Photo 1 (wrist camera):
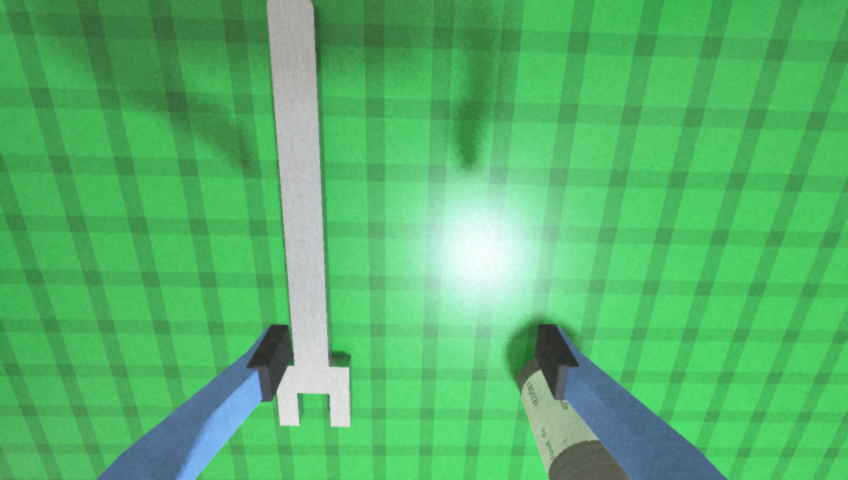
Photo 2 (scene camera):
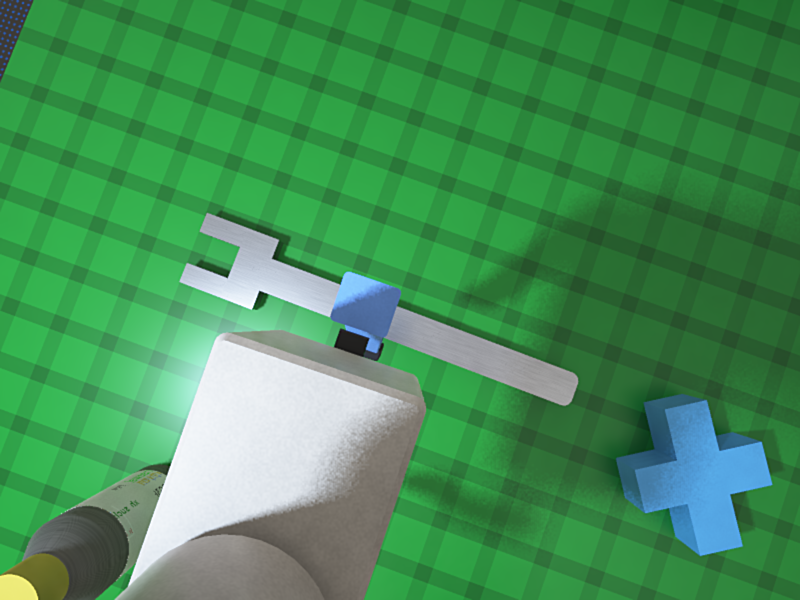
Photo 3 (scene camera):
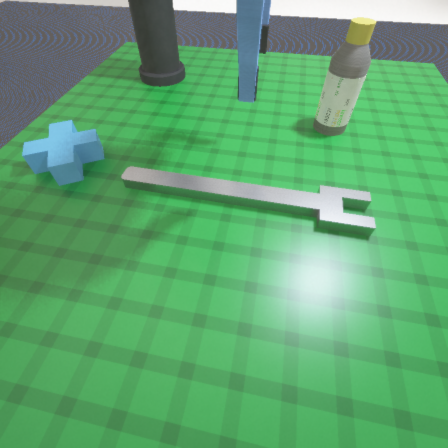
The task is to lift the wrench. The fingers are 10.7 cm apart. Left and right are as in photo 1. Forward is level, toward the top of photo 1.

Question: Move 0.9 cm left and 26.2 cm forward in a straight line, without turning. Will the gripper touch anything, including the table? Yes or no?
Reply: No
